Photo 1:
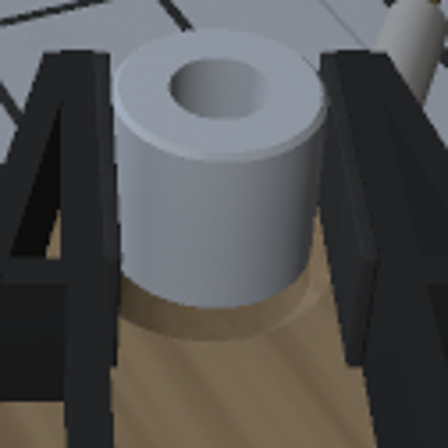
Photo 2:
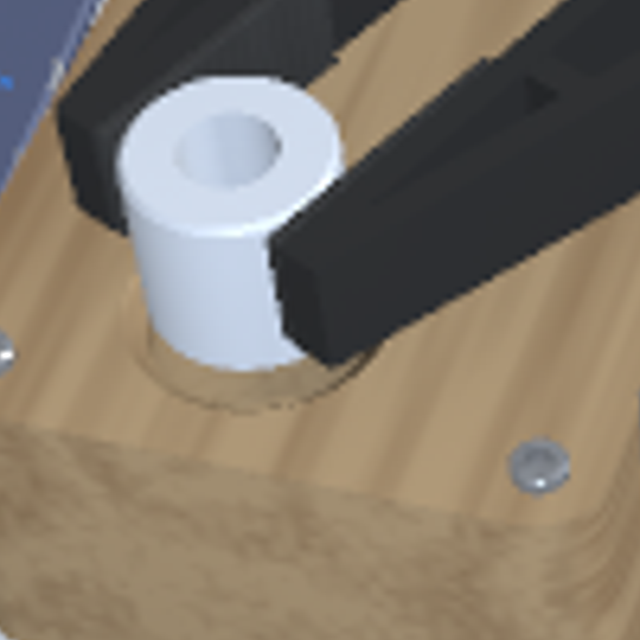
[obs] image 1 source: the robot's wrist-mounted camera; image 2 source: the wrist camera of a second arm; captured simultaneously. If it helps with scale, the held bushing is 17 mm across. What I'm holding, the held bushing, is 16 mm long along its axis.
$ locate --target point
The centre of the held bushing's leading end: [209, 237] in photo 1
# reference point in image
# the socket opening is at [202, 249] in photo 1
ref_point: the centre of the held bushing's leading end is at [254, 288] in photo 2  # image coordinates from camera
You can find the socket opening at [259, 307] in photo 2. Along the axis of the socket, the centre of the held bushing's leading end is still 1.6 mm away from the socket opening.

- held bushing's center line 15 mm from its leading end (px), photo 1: [219, 93]
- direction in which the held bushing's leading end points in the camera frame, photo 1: [0.00, 0.79, 0.61]
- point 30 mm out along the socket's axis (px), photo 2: [204, 31]
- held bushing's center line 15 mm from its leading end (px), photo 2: [228, 155]
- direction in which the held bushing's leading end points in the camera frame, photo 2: [-0.01, 0.59, 0.80]
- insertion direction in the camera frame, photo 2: [0.00, 0.60, 0.80]
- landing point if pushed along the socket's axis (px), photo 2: [257, 302]
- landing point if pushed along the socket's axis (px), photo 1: [208, 251]
